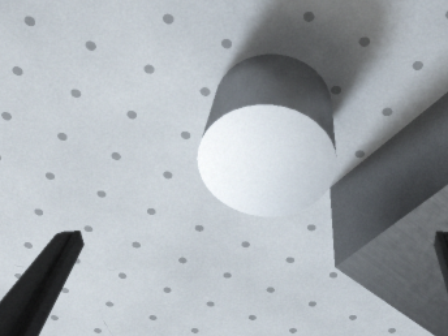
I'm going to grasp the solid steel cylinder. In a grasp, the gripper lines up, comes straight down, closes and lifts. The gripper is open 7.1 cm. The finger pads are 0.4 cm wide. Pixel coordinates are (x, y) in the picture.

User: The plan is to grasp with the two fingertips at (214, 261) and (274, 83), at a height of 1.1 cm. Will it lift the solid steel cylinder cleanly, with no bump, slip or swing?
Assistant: No
